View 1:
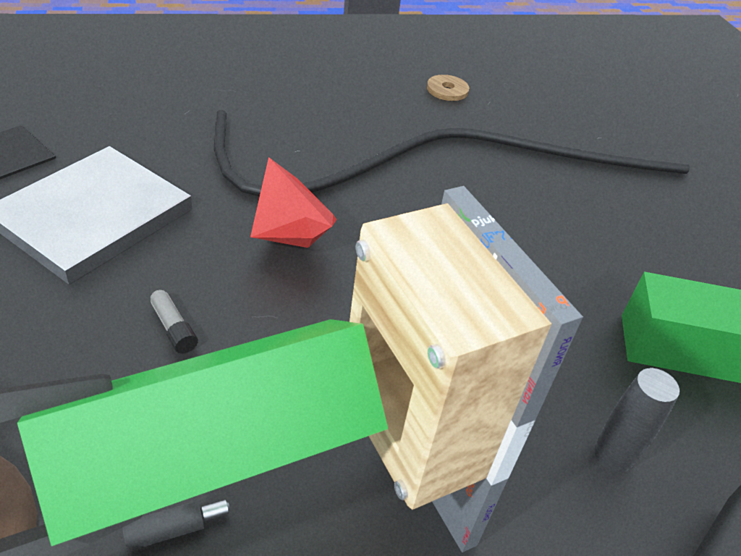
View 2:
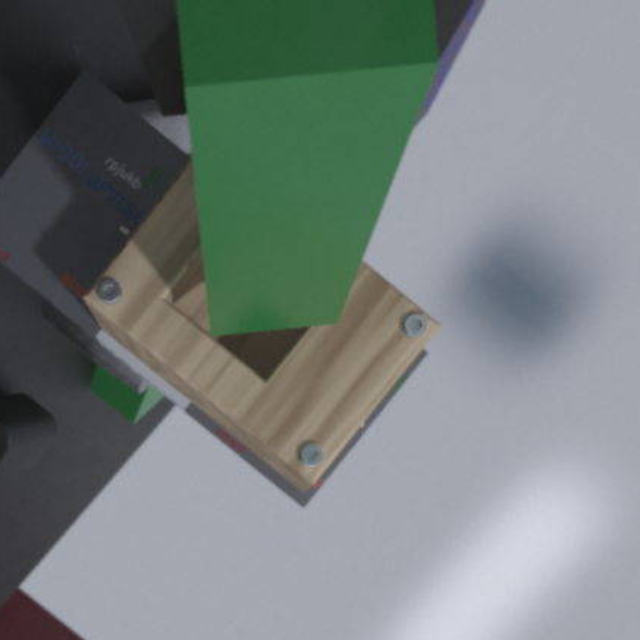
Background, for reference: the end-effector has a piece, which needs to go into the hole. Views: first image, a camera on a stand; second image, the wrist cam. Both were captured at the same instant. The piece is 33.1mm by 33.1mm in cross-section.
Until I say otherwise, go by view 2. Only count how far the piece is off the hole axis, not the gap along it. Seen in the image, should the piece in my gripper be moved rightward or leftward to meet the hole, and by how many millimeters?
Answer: Leftward, 3 mm

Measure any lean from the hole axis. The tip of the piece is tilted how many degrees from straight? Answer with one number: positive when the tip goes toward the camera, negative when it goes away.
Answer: +2.8°

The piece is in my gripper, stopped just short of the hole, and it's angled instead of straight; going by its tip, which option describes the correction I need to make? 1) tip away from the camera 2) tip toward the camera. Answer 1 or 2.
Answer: 1

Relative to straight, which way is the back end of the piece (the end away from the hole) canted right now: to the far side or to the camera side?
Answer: Far side

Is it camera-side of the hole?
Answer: No.

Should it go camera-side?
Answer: Yes.
